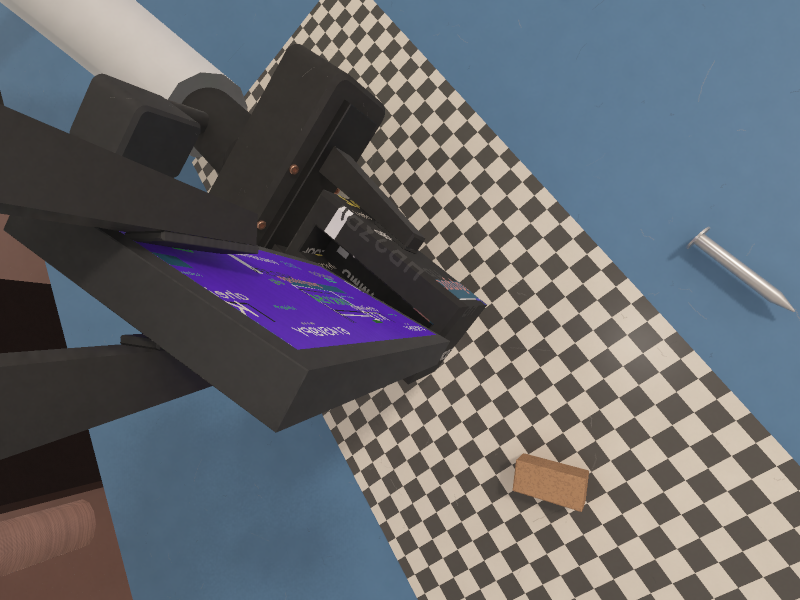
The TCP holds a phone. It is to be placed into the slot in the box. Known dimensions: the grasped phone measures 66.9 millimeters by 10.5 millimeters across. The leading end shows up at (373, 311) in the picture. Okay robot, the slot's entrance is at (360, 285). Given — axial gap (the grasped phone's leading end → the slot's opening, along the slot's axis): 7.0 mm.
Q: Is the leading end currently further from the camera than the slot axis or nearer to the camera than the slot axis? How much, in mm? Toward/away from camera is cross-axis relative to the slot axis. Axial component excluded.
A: Nearer, 9.8 mm

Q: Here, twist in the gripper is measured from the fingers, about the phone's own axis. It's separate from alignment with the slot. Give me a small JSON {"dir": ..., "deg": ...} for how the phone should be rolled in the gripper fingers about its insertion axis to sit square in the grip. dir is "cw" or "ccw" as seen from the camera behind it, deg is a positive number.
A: {"dir": "ccw", "deg": 26}

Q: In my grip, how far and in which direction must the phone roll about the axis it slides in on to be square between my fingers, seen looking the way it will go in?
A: 26° counterclockwise

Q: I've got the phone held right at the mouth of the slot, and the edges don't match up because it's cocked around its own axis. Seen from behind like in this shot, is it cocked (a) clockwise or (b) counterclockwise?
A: b

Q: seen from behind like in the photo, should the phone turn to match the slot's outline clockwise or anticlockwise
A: clockwise

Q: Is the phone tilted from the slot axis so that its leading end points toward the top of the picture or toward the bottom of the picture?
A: Down

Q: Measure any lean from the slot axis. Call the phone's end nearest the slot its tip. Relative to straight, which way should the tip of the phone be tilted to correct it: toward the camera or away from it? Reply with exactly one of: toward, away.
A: toward
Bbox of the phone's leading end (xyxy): [304, 262, 450, 364]
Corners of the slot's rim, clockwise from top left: (314, 224), (431, 324), (410, 351), (298, 251)
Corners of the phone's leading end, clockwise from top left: (316, 262), (450, 341), (437, 364), (304, 284)
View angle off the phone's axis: 20 degrees
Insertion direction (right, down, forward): [0.39, -0.01, 0.92]
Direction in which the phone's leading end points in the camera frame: [0.28, 0.05, 0.96]
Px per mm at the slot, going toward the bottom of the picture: 2.3
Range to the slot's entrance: 19.4 cm
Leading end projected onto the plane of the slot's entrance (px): (381, 310)
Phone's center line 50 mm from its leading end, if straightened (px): (301, 316)
